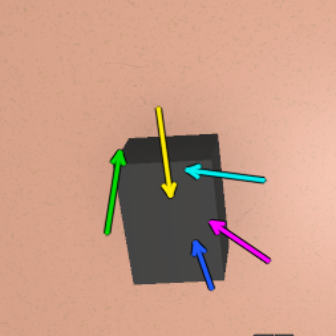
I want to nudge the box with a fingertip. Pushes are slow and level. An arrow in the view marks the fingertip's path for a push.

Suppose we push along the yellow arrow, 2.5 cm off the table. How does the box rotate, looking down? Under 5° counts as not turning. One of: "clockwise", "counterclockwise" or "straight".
straight
